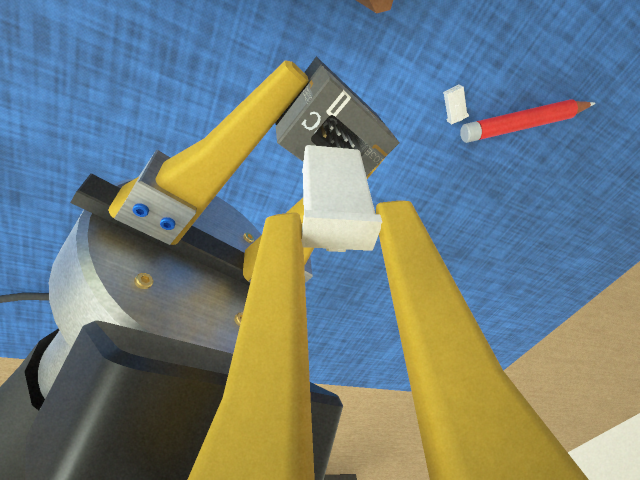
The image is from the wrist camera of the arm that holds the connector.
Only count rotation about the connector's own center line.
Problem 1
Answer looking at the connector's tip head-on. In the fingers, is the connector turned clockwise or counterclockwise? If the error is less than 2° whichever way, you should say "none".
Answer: Counterclockwise
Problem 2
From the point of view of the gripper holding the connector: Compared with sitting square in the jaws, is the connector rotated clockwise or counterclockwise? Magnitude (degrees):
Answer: Clockwise, 14°
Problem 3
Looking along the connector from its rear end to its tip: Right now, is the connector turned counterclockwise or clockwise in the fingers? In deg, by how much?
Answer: Clockwise, 14°
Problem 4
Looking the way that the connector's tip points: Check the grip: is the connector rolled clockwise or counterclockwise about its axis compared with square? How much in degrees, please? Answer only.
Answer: Clockwise, 14°
